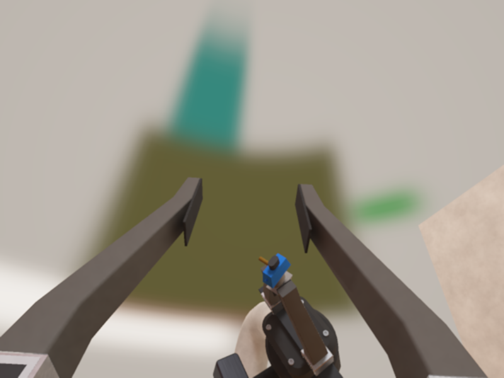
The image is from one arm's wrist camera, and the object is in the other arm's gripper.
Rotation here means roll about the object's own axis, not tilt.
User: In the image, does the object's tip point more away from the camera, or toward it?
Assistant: toward
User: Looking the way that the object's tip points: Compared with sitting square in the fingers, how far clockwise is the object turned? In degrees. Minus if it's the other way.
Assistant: 18
